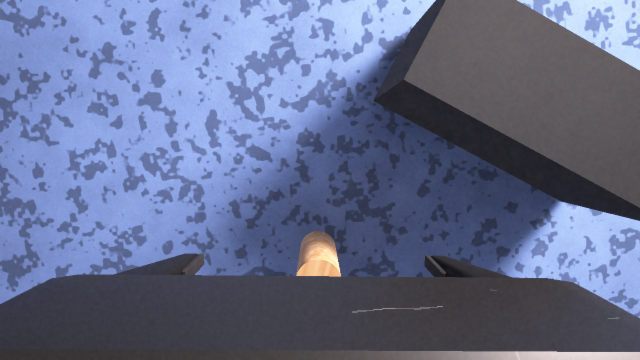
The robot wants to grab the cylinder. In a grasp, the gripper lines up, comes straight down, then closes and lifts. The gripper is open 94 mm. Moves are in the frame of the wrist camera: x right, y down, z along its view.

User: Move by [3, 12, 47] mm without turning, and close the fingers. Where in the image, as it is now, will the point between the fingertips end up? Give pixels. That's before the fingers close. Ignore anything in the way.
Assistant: [320, 261]

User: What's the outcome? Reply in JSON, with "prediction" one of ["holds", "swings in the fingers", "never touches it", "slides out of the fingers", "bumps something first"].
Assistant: {"prediction": "holds"}

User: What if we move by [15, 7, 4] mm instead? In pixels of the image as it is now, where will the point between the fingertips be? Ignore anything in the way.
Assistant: [348, 273]

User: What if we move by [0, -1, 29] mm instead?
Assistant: [315, 245]

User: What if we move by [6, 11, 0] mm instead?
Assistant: [327, 285]
